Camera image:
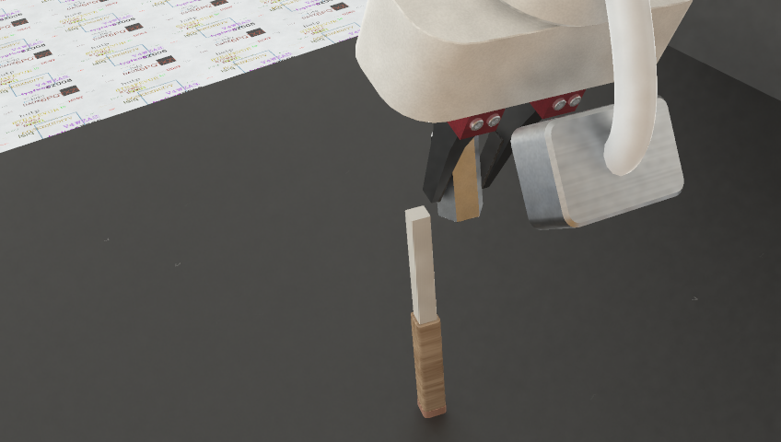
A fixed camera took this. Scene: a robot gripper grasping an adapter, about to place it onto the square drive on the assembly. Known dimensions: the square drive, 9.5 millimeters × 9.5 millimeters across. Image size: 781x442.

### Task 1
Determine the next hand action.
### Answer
Swing the adapter's rear end 5° closer to the camera, pivoting on its leading end. Move the adapter 19.8 mm left and 7.3 mm farther from the camera. Then slide it straight on.
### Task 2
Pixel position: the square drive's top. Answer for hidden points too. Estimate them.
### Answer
[417, 213]
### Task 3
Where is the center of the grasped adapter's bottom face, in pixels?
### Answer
[460, 210]
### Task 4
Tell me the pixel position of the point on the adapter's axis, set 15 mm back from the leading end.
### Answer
[458, 181]
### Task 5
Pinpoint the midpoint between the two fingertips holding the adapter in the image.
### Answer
[455, 190]
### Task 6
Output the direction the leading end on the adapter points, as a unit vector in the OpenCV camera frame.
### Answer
[0.11, 0.85, 0.52]
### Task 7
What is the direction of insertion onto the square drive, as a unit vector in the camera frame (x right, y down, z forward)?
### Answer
[0.08, 0.81, 0.59]
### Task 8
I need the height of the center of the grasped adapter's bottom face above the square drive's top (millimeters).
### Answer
5.5
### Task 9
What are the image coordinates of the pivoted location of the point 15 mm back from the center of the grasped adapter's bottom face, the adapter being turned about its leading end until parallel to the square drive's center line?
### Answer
[459, 182]
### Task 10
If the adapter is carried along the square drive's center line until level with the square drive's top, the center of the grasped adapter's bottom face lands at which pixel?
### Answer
[461, 219]
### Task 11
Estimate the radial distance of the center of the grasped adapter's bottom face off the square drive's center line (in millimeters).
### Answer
21.1
